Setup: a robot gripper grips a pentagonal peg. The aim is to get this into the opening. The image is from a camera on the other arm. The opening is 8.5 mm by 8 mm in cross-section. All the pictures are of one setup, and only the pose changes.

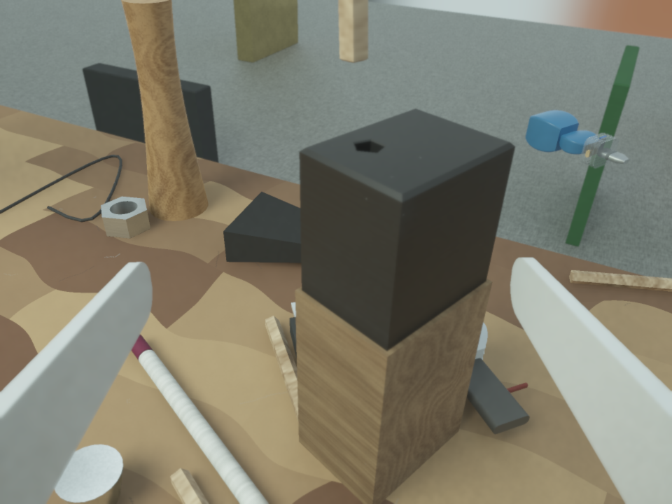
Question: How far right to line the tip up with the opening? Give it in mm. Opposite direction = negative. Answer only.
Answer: 5.0
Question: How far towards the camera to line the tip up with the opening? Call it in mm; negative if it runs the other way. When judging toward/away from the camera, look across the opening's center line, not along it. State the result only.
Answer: 4.3
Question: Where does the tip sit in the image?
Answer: (354, 58)
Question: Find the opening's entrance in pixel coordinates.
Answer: (368, 146)

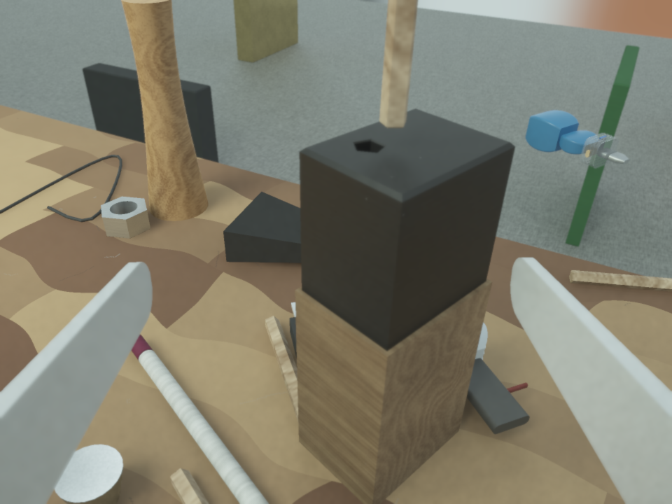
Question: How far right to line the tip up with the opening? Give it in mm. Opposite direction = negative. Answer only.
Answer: -6.1
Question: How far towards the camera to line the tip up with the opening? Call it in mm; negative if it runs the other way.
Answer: 1.0
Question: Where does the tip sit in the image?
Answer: (393, 124)
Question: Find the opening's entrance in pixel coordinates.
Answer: (368, 146)

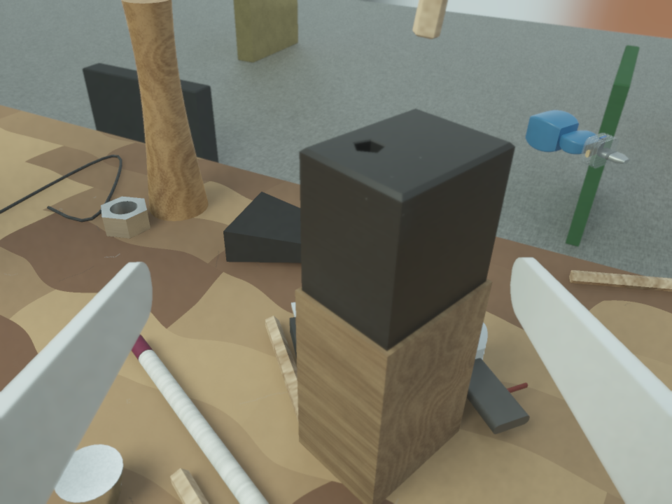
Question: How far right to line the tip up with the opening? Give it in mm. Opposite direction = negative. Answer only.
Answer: -12.5
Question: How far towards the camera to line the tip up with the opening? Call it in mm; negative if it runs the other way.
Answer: 10.5
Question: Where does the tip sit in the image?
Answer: (425, 35)
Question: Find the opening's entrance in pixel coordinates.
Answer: (368, 146)

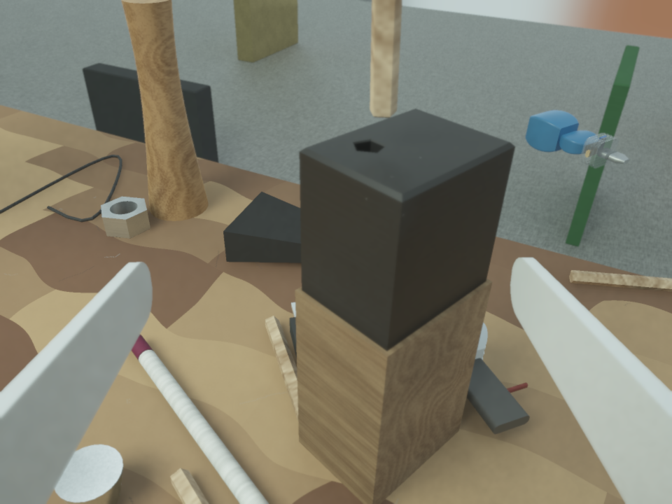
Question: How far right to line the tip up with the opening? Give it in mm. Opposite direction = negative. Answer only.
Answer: -3.2
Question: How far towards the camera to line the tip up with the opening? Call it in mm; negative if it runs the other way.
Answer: 1.5
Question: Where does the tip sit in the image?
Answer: (382, 113)
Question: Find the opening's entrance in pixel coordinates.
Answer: (368, 146)

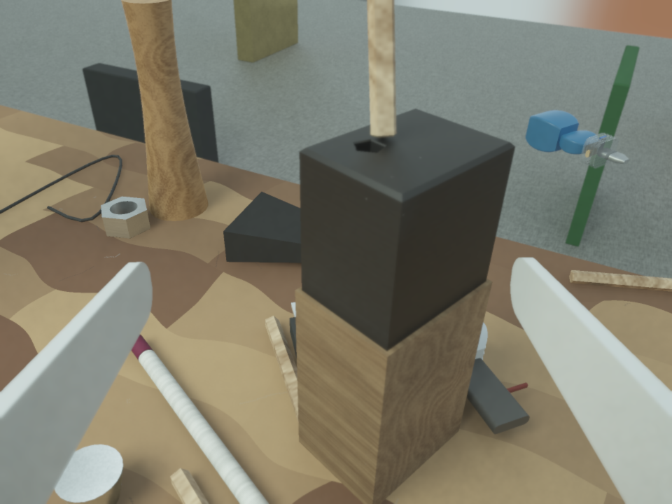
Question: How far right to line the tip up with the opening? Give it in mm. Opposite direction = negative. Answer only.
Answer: -4.1
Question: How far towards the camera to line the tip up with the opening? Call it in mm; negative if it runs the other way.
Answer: 4.6
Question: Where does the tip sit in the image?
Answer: (384, 136)
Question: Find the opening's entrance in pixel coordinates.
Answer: (368, 146)

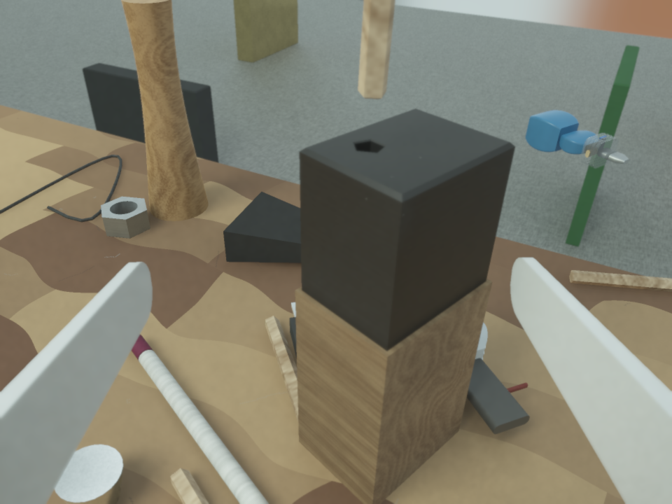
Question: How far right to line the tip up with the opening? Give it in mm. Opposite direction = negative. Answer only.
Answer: -0.1
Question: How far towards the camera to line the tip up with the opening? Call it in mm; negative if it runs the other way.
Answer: -3.0
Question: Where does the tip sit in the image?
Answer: (372, 94)
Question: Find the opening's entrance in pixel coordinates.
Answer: (368, 146)

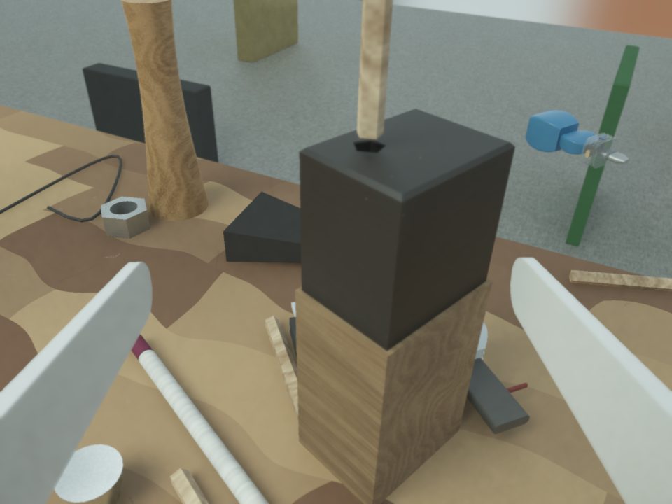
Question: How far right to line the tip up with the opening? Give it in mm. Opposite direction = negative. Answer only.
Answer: 0.0
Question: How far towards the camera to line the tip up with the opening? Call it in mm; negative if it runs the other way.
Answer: 0.0
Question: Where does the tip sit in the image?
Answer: (369, 135)
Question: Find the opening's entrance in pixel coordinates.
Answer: (368, 146)

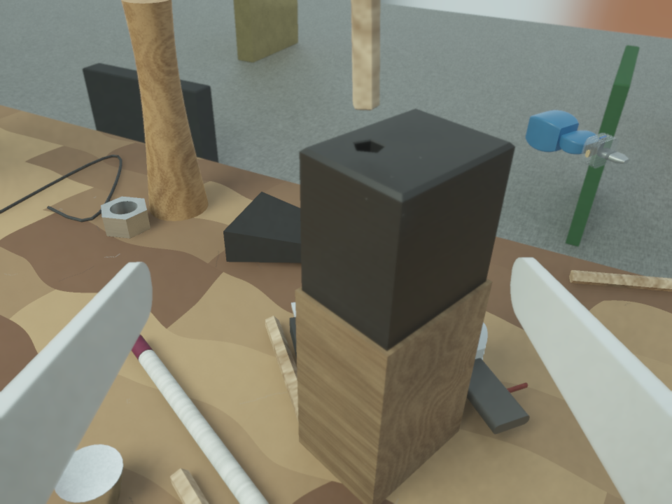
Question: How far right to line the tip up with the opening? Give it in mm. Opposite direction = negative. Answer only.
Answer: 1.5
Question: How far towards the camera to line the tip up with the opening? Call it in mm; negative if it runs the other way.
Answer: 1.2
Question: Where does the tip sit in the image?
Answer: (365, 107)
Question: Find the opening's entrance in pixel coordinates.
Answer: (368, 146)
